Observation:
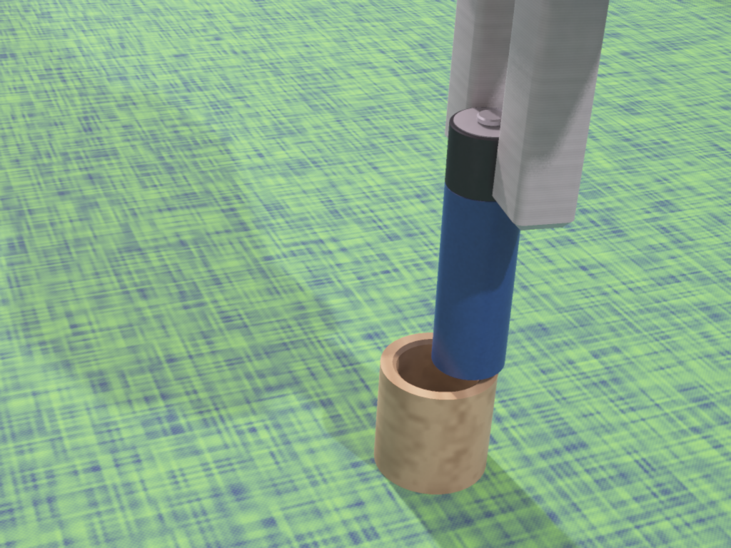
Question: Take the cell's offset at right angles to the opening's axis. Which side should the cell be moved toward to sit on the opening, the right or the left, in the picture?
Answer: left
